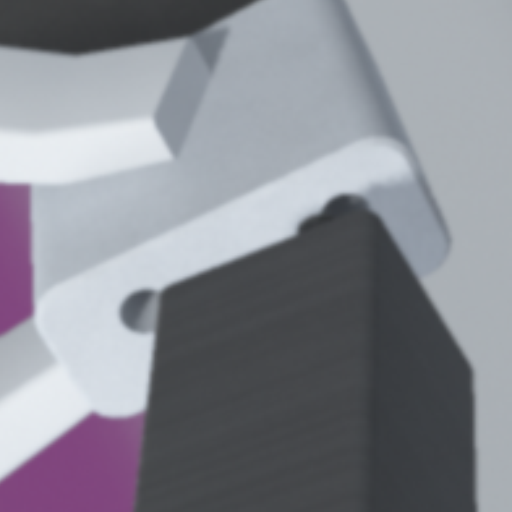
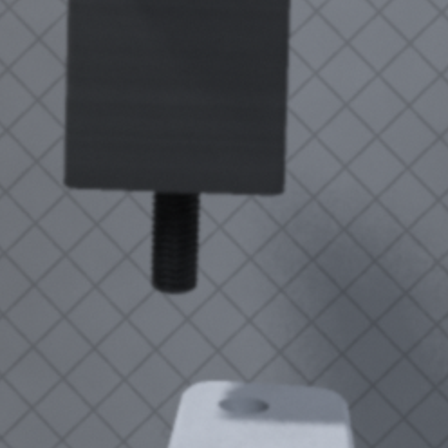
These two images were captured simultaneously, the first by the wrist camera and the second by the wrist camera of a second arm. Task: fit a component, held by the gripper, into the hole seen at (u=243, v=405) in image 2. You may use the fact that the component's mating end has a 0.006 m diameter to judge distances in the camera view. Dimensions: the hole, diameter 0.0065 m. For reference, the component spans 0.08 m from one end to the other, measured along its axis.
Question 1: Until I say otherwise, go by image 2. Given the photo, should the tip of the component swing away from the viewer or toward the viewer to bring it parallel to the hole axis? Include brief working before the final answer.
If it were straight, the component would be seen about 77° from end-on
It's seen about 65° from end-on
Its back end leans 77 - 65 = 12° toward the viewer, so its tip points away from the viewer
Answer: toward
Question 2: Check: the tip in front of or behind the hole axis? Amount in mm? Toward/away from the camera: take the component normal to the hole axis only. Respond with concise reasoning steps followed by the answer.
Image 2: tip at (174, 284), hole at (243, 405)
Image 1: tip at (322, 233), hole at (345, 216)
Let g be the gap along the axis, d the offset away from image 2's camera, and s the offset to the right in image 2
s ≈ -9.5 mm
In image 2 it looks 14.3 mm out along the axis: 0.95 g + 0.32 d + 0.01 s = 14.3
In image 1 it looks -3.1 mm across the axis (right is positive): 0.98 d + 0.19 s = -3.1
Solving: g = 15.6 mm, d = -1.3 mm
Answer: in front, 1.3 mm
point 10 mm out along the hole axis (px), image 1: (361, 261)
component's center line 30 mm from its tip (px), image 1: (313, 424)
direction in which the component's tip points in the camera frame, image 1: [0.05, -0.49, 0.87]
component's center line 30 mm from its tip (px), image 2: (180, 52)
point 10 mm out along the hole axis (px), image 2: (247, 329)
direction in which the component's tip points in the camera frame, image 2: [-0.04, 0.94, 0.32]
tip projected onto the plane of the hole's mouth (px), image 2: (169, 405)
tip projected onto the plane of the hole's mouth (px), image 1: (300, 163)
